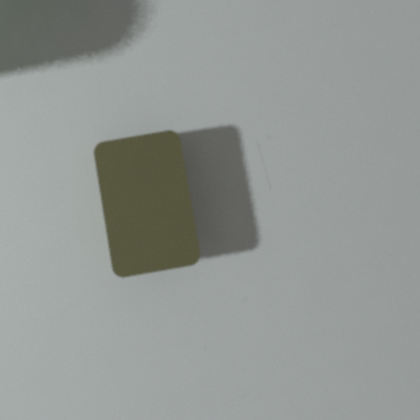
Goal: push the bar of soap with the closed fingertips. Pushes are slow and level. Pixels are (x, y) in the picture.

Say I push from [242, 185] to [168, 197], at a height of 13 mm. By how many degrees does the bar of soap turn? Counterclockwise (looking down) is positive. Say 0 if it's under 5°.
0
